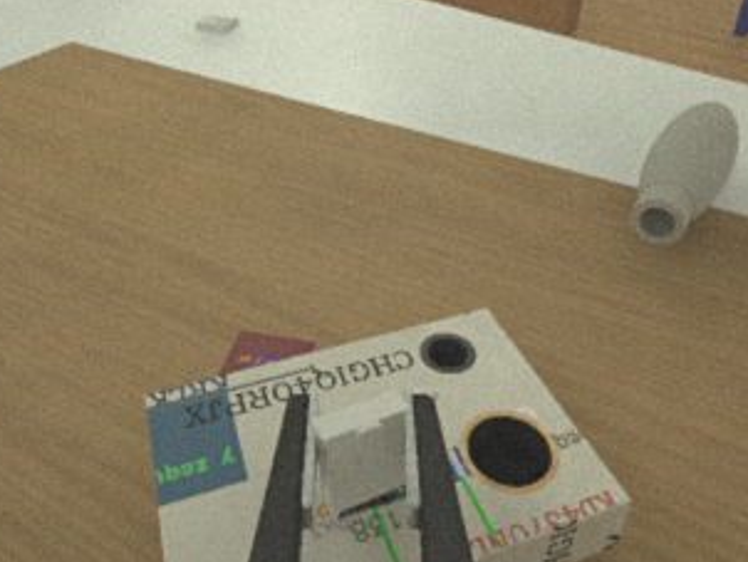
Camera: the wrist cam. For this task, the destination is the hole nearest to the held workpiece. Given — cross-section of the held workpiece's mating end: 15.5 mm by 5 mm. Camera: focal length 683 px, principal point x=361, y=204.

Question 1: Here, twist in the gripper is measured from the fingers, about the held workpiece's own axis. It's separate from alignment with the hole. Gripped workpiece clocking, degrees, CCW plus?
+26°

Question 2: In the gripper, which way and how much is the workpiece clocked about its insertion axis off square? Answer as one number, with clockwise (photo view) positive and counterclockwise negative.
-26°

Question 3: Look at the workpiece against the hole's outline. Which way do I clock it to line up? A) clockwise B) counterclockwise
A

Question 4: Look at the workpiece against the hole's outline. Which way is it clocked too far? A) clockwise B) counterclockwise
B

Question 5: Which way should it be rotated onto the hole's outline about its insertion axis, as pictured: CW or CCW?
CW

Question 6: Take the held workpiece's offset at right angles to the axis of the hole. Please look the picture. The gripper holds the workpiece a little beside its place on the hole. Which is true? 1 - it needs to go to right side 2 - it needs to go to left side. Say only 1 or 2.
1

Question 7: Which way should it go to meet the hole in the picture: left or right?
Right

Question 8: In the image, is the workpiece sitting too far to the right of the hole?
No

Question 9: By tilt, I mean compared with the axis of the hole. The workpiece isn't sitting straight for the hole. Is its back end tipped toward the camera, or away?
Away
